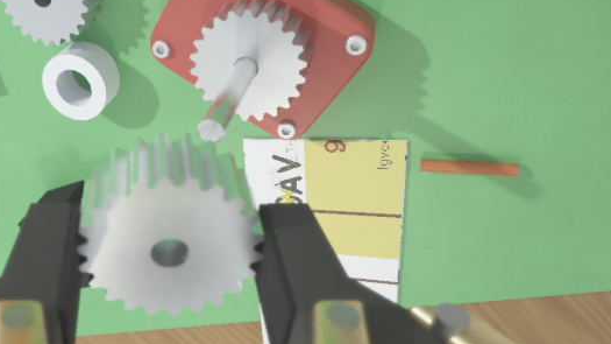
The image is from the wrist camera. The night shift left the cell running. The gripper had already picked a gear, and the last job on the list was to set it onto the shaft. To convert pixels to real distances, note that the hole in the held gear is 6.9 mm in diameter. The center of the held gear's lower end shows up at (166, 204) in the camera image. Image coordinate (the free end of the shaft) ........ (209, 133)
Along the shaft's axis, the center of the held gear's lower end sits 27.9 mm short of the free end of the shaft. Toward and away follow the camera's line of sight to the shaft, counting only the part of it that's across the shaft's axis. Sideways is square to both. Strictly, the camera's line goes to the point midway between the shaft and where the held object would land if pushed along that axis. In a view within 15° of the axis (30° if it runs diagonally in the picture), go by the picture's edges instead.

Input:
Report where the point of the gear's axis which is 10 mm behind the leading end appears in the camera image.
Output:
(169, 239)

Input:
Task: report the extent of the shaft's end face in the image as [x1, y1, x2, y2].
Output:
[199, 124, 219, 142]

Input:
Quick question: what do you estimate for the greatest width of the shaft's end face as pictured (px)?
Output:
21 px

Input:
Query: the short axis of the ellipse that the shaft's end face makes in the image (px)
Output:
18 px

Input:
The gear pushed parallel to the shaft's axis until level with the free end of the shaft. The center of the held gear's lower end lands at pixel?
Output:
(205, 136)

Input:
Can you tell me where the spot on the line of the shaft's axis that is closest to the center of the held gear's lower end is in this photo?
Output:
(170, 202)

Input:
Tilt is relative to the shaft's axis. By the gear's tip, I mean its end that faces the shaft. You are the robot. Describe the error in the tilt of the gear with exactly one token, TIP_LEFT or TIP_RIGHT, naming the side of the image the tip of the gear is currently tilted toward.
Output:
TIP_LEFT

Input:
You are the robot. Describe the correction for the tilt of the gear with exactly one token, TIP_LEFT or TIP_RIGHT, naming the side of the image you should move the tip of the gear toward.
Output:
TIP_RIGHT

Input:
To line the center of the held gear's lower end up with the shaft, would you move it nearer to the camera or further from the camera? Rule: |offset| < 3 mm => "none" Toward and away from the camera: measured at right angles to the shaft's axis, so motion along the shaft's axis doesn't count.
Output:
none

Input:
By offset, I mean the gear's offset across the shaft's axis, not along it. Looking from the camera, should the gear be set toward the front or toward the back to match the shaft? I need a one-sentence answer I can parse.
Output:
It should be set toward the front.
